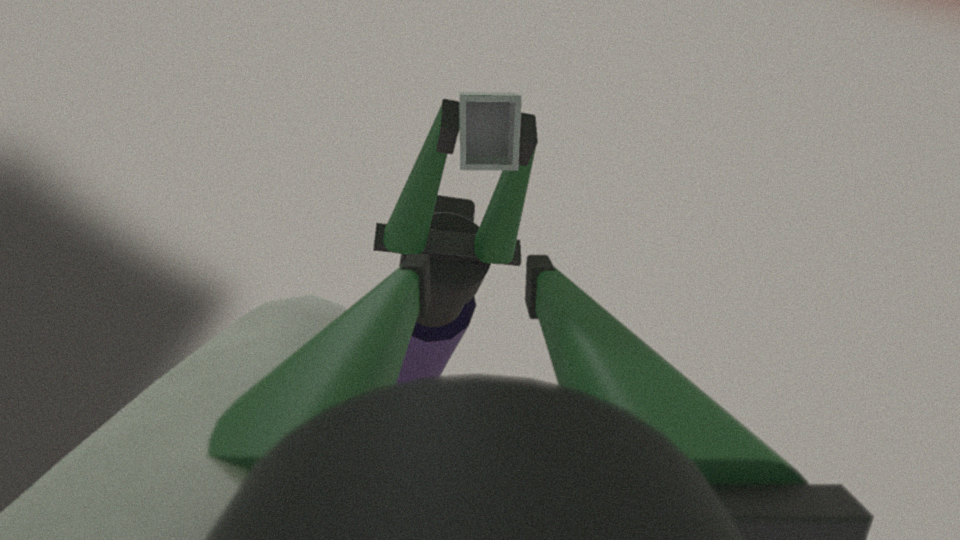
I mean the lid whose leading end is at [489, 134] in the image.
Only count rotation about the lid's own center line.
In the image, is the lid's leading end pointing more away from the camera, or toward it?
toward
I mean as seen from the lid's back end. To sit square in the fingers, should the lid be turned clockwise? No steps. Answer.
no
